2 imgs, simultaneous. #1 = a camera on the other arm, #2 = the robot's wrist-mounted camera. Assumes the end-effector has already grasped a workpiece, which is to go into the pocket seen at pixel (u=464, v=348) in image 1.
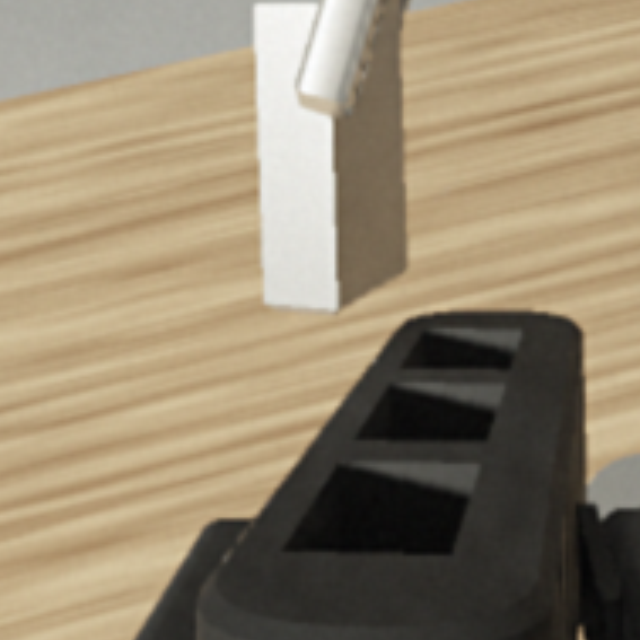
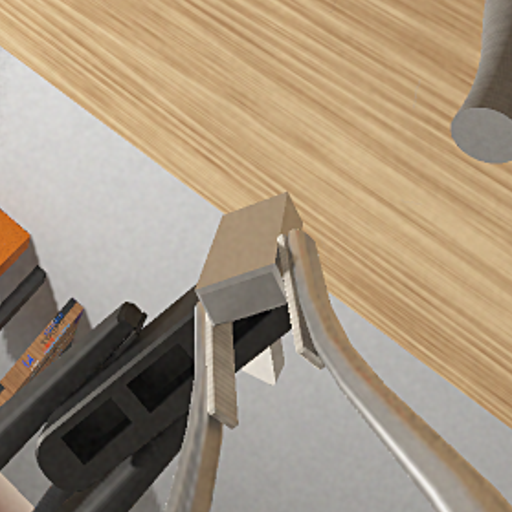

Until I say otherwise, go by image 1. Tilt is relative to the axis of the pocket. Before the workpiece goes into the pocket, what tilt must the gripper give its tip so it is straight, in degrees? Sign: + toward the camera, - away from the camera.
+6°
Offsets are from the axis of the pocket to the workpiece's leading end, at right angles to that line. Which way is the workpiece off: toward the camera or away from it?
Away from the camera, 27.2 mm.
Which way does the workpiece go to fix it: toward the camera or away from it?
Toward the camera, 27.2 mm.
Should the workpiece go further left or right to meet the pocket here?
right
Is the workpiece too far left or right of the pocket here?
left
